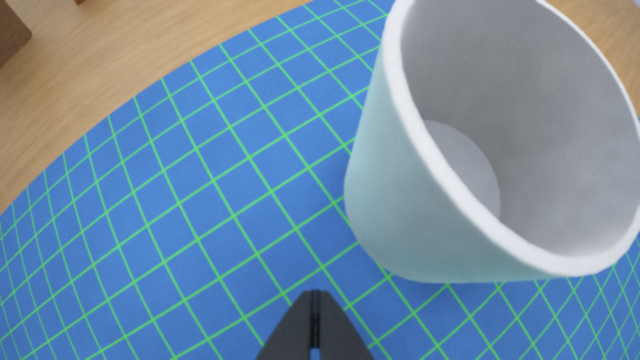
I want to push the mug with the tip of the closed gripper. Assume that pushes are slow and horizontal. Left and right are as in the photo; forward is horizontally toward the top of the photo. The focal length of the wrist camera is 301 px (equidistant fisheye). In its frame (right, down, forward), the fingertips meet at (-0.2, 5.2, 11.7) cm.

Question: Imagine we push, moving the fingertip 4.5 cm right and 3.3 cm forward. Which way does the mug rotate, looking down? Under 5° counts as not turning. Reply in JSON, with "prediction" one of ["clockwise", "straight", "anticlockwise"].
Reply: {"prediction": "straight"}
